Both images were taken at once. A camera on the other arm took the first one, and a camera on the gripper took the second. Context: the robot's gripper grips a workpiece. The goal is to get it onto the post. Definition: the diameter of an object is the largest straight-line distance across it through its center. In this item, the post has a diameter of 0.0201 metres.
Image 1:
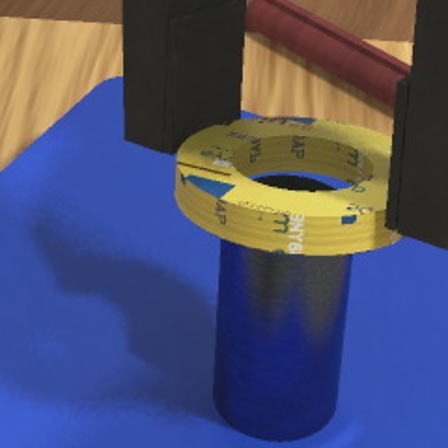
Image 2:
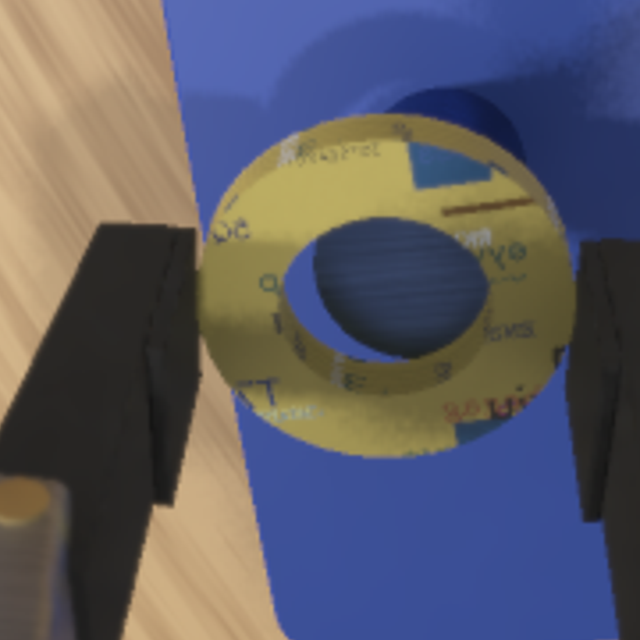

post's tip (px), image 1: (289, 214)
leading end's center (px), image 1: (299, 199)
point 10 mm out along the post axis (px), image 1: (293, 159)
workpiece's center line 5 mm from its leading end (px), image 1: (301, 168)
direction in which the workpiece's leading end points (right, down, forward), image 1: [-0.04, 0.96, 0.27]
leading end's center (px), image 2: (386, 277)
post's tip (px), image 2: (410, 269)
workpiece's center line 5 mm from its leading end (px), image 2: (385, 304)
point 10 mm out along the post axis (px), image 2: (397, 307)
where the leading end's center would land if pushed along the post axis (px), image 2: (392, 263)
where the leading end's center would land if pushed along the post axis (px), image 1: (297, 221)

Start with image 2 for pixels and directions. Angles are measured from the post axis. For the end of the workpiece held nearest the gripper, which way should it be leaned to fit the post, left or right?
left

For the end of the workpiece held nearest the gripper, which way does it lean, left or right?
right

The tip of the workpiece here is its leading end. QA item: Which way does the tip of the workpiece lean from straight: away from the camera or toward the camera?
The tip leans 7.8° toward the camera.

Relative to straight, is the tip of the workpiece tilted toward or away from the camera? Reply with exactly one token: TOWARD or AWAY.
TOWARD
